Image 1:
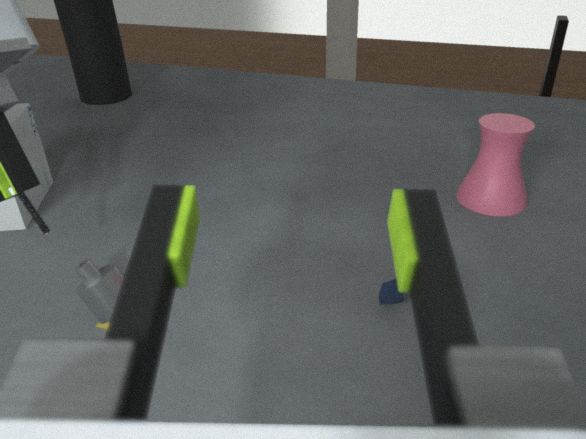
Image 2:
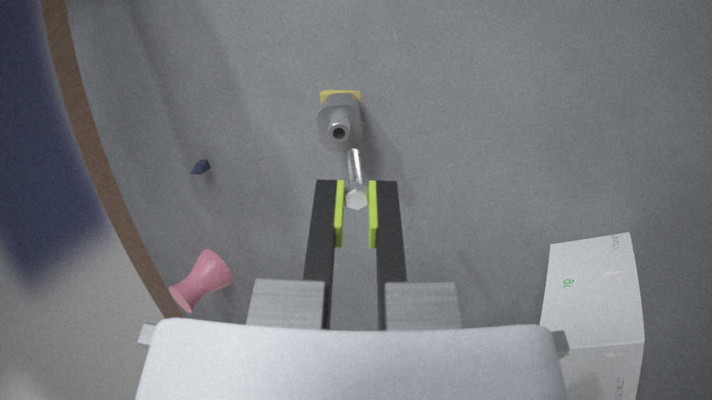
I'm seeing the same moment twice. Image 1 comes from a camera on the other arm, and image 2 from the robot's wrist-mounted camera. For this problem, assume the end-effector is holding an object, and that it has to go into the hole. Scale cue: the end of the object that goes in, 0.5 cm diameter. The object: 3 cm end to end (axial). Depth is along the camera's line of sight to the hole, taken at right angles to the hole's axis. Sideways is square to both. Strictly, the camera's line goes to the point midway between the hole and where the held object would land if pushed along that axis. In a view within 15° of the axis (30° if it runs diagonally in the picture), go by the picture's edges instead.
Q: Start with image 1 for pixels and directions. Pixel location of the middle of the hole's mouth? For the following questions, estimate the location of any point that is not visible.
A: x=82, y=264

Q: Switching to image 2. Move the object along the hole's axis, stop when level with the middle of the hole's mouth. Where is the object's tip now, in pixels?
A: x=354, y=132

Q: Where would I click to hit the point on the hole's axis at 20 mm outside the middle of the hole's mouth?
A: x=336, y=151

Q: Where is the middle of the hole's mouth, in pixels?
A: x=338, y=133

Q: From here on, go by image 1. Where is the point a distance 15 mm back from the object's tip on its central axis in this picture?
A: x=31, y=209

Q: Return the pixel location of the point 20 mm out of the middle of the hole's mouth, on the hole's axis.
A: x=59, y=234

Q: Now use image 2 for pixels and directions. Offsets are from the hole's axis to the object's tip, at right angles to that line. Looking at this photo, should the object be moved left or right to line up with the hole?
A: It should be moved left.

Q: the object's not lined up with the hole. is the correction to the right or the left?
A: to the left

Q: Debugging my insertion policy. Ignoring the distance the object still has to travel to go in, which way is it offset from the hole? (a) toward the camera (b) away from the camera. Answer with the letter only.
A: a

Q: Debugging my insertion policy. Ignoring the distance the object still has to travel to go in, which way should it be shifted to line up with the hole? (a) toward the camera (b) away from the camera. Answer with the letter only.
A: b

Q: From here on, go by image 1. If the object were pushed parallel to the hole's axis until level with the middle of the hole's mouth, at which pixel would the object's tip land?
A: x=73, y=267

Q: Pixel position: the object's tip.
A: x=47, y=233

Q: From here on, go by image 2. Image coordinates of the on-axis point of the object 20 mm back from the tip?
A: x=355, y=183

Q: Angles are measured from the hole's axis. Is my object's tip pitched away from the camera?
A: No.

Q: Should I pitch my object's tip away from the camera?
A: Yes.

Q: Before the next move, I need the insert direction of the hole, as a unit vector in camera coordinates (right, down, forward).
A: [0.01, -0.53, 0.85]

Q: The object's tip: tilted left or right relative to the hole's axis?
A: left

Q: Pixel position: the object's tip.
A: x=354, y=153

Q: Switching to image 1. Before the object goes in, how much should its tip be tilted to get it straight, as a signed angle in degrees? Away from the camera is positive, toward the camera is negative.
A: +5°

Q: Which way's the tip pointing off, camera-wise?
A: Toward the camera.

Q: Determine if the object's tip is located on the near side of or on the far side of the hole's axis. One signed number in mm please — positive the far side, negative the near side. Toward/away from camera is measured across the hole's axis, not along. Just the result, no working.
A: 6
